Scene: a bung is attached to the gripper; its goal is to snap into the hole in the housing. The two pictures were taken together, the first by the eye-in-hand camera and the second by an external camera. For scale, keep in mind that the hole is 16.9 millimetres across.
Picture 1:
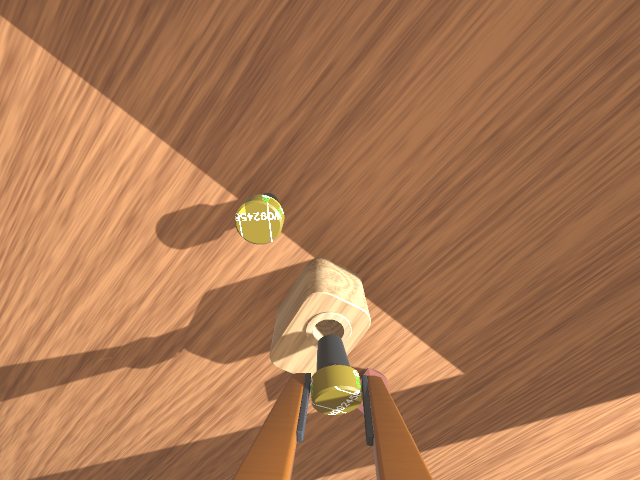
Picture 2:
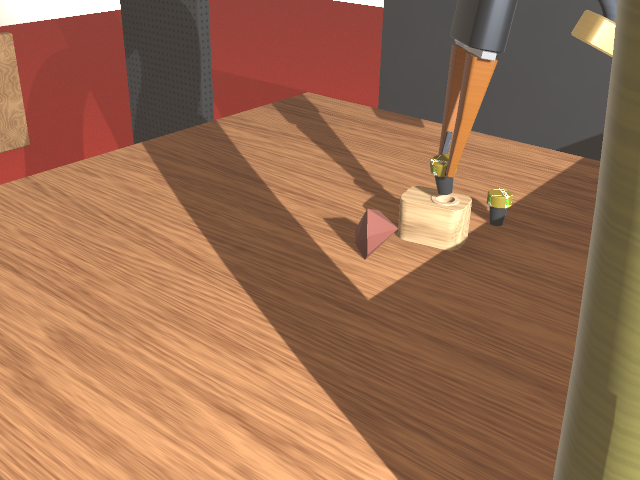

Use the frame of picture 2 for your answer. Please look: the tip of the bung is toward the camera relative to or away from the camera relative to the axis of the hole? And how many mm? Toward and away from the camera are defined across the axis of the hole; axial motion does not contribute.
Toward, 1 mm
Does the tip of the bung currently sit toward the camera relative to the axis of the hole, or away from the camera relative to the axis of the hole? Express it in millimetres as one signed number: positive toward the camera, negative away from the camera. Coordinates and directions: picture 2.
1
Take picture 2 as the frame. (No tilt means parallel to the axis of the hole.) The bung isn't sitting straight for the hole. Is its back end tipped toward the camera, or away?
Toward
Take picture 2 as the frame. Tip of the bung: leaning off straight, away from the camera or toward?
Away
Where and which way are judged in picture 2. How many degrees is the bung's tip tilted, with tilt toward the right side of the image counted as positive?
8°
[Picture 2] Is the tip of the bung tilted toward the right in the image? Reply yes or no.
yes
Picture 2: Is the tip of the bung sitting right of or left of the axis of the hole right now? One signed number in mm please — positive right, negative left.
-1
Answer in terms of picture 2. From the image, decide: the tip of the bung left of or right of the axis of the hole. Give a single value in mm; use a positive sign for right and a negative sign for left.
-1
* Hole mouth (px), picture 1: [328, 331]
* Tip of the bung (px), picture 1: [329, 342]
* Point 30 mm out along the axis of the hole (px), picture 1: [330, 377]
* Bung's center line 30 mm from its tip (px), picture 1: [337, 399]
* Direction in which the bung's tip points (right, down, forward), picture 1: [-0.09, -0.57, 0.82]
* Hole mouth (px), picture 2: [445, 198]
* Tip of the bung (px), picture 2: [445, 191]
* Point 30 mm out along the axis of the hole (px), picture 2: [448, 167]
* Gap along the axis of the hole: 7 mm
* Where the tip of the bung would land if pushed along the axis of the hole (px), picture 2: [444, 199]
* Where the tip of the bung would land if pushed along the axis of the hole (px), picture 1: [329, 333]
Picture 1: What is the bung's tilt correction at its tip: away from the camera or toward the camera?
The tip needs 9° away from the camera.
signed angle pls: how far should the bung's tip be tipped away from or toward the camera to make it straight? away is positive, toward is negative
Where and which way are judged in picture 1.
+9°
